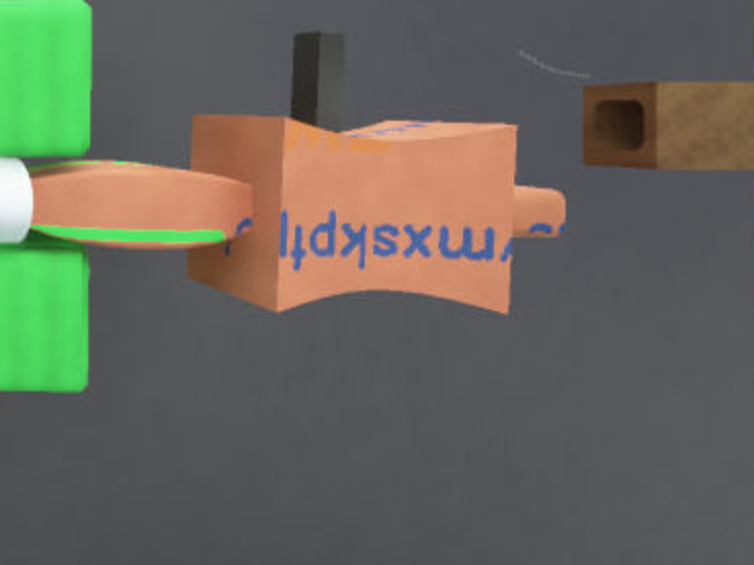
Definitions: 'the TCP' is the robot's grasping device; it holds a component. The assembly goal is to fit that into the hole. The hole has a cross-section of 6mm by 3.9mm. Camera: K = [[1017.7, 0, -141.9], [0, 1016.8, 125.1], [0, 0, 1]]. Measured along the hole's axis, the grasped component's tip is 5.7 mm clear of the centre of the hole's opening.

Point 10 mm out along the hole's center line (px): (484, 125)
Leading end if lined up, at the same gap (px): (540, 125)
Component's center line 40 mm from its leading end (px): (43, 200)
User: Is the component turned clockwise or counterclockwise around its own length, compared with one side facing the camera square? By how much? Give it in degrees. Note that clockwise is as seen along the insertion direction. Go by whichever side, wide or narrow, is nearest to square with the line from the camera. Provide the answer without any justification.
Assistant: Clockwise, 5°
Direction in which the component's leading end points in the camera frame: [0.99, 0.03, 0.12]
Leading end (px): (537, 211)
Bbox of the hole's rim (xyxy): [592, 99, 644, 151]
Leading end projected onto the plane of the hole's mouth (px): (613, 211)
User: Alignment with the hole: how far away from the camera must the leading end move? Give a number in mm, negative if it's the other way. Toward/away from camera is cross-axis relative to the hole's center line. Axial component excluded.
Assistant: -0.7
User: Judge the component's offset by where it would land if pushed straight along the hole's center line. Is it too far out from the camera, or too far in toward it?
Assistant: Too far out from the camera, 0.7 mm.
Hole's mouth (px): (617, 125)
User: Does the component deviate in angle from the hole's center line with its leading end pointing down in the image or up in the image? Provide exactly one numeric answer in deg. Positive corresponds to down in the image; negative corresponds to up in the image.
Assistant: 1
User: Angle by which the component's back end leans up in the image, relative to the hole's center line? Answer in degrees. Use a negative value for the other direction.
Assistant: 1
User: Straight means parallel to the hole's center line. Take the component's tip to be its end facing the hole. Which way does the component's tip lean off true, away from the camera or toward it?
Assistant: Away
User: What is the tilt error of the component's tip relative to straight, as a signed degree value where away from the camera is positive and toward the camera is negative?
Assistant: +11°
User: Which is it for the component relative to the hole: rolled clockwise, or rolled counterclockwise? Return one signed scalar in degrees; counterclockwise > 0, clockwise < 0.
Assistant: -1
